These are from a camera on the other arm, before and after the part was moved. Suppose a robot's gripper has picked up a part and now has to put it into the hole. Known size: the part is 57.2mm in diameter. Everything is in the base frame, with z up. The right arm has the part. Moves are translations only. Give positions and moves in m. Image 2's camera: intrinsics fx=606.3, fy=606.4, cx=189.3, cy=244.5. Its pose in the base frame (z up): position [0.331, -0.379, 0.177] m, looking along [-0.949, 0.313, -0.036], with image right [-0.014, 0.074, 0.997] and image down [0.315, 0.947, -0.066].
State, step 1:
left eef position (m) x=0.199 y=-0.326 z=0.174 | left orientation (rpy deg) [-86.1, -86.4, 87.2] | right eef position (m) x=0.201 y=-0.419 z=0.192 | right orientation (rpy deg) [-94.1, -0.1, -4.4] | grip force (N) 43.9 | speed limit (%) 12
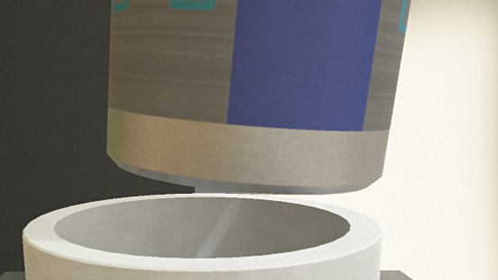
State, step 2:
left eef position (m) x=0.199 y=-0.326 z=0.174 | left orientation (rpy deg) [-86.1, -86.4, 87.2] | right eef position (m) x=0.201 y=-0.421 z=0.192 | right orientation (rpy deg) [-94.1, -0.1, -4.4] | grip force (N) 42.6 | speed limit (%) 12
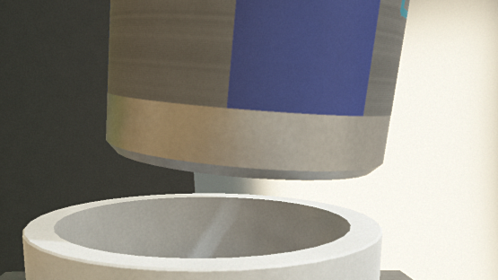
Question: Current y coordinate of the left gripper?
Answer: -0.326
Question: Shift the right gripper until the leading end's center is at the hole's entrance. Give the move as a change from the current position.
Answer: x=0.001 y=0.013 z=-0.009
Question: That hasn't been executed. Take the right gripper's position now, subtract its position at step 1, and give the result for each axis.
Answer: x=0.000 y=-0.002 z=0.000
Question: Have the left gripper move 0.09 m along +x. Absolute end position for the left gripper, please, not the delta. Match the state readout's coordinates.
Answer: x=0.289 y=-0.326 z=0.174
